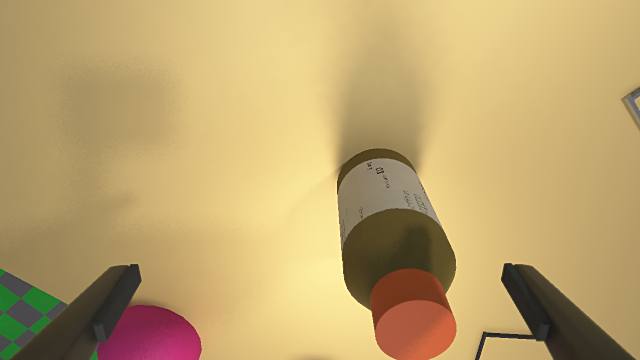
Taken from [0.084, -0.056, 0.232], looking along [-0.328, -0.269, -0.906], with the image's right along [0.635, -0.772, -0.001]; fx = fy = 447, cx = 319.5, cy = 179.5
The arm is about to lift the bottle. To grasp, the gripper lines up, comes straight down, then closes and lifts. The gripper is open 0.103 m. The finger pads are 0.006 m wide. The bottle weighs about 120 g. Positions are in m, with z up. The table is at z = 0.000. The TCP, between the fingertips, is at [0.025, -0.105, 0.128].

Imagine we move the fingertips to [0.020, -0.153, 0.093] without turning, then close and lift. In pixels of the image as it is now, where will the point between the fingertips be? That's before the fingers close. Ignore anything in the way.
[407, 286]

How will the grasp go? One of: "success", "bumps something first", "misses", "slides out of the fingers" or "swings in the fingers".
success

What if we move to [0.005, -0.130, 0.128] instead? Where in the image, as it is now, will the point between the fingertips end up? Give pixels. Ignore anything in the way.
[341, 351]

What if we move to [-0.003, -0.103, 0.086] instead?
[270, 247]

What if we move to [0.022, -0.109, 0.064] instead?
[323, 187]

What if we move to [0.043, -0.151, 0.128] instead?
[479, 312]

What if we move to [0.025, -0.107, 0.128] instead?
[326, 274]

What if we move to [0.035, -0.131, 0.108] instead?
[398, 254]

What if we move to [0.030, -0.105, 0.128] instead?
[332, 259]

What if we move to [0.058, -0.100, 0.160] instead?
[409, 247]
